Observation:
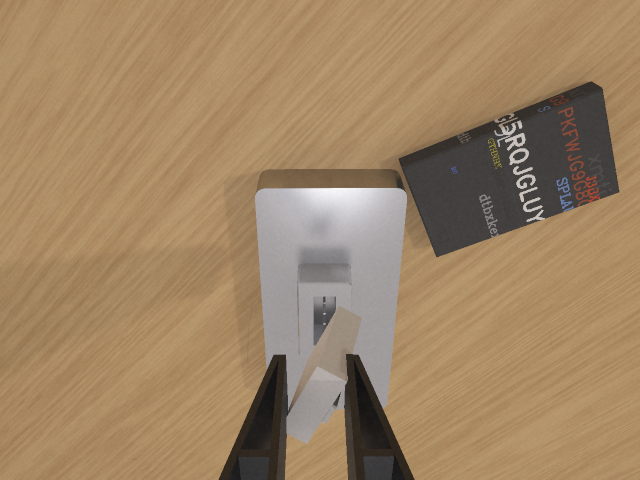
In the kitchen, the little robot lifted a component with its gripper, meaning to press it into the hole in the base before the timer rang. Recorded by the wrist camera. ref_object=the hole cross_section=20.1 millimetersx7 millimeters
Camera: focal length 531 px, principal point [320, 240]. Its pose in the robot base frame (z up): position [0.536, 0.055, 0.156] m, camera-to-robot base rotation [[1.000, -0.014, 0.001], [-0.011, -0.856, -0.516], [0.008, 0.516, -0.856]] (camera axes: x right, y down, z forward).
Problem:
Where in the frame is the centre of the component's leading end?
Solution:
[334, 338]
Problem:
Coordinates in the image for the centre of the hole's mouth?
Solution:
[324, 321]
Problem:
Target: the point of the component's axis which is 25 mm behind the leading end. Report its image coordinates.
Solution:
[313, 401]
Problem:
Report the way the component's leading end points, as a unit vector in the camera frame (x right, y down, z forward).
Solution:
[0.21, -0.40, 0.89]
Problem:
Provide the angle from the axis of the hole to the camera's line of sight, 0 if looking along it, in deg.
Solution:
40 degrees
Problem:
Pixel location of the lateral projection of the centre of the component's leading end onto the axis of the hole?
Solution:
[325, 376]
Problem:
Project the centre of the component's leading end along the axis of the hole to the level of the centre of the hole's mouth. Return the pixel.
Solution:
[331, 285]
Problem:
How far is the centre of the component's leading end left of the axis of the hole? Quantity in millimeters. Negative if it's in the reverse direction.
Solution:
-2.7
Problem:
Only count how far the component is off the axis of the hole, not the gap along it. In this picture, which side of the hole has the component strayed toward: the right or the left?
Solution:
It has strayed toward the right.
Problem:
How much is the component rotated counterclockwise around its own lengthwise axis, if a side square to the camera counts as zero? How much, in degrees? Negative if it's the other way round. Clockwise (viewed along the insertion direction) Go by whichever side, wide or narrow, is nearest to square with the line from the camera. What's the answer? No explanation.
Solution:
-10
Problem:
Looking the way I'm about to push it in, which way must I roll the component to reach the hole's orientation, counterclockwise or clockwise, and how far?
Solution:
Counterclockwise, 24°.
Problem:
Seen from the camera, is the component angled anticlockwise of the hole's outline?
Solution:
No
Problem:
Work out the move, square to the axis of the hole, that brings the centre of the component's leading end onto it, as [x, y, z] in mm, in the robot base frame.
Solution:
[-2.4, -14.1, 0.0]
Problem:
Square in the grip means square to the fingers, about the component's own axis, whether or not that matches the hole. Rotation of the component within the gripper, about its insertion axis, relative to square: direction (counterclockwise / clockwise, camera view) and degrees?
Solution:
clockwise, 25°
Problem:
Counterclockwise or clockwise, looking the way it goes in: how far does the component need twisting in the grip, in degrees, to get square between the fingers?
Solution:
counterclockwise, 25 degrees
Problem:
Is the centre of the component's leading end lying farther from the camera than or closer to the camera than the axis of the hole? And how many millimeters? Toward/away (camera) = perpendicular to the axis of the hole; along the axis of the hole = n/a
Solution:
Closer, 14.0 mm
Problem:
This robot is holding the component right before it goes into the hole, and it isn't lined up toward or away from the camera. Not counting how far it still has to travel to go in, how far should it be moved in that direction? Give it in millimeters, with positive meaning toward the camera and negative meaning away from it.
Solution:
-14.0 mm
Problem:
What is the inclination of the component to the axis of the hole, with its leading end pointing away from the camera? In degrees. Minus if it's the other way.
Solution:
+7
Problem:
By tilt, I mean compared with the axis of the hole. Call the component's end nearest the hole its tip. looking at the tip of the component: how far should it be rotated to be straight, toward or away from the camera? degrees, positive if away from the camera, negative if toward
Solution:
-7°
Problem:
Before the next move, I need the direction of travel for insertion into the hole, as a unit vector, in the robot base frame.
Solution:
[0.00, 0.00, -1.00]
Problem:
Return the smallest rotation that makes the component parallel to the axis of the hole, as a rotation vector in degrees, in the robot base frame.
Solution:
[7, 13, 0]
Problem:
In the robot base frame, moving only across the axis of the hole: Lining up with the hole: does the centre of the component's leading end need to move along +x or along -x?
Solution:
-x
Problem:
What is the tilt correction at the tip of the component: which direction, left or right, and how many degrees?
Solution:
Left, 12°
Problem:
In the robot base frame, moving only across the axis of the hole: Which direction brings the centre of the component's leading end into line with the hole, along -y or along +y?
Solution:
-y
